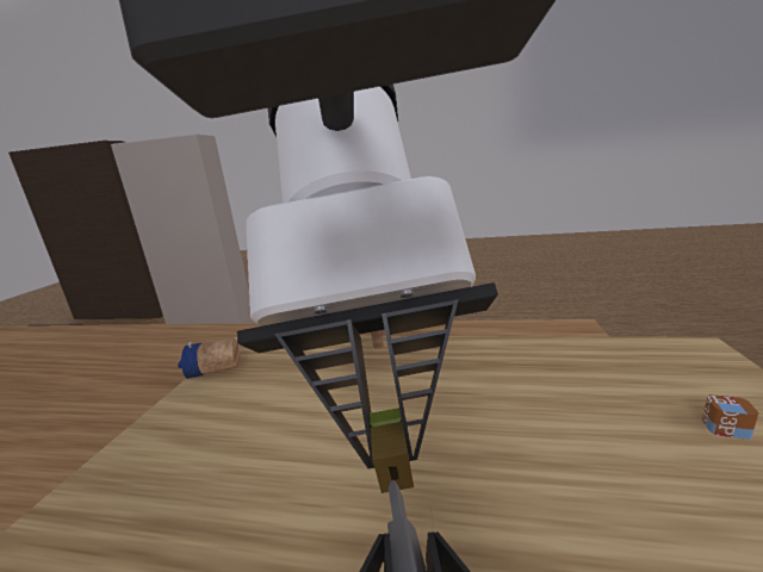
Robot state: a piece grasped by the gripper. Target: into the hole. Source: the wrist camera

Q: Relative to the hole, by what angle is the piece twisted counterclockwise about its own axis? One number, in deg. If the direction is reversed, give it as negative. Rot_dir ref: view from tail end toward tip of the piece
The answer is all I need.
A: 15
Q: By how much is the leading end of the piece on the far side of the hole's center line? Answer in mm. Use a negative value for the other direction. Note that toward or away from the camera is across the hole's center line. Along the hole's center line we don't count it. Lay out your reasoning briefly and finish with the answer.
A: Tip at [394, 482], hole at [394, 474]
Gap along the axis ≈ 7.8 mm
Pushed straight in, it lands at [391, 462]
Its miss has a component of 11.7 px closer to the camera
Scale that way ≈ 1.95 px/mm
Offset = 11.7 / 1.95 = 6.0 mm
Answer: -6.0
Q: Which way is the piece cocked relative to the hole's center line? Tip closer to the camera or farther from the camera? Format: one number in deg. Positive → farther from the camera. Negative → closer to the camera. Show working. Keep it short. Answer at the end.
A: Tip at [394, 482]
20 mm back along its center line: [405, 548]
If it were straight, that would be at [401, 547]
The difference has a component of 2.6 px farther from the camera
At about 2.11 px/mm, that's 2.6 / 2.11 = 1.2 mm
Its tail end leans asin(1.2 / 20) = 3° that way, so its tip points closer to the camera
Answer: -3
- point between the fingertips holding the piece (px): [407, 546]
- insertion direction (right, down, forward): [-0.07, -0.42, 0.90]
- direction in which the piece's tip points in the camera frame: [-0.13, -0.47, 0.87]
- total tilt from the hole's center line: 5°
